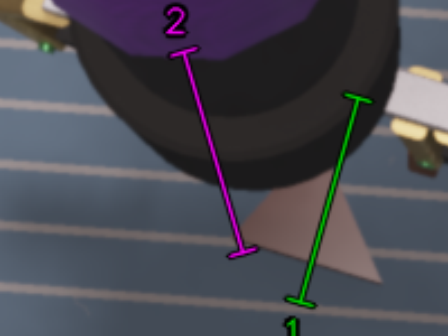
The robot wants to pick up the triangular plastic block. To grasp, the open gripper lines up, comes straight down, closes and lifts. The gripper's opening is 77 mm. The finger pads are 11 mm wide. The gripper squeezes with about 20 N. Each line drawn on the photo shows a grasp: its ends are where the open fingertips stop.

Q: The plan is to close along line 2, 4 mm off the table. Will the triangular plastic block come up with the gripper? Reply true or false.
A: false
